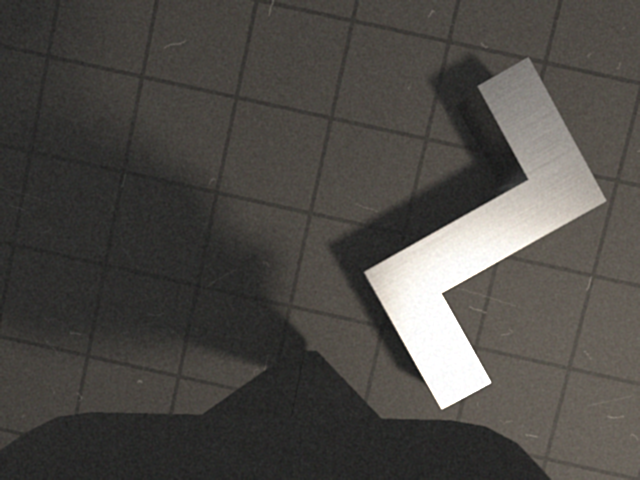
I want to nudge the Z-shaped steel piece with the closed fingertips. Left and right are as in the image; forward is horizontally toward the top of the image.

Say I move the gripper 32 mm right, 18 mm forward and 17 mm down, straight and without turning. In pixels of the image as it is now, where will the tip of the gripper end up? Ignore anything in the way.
(380, 309)

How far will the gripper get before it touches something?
About 12 mm
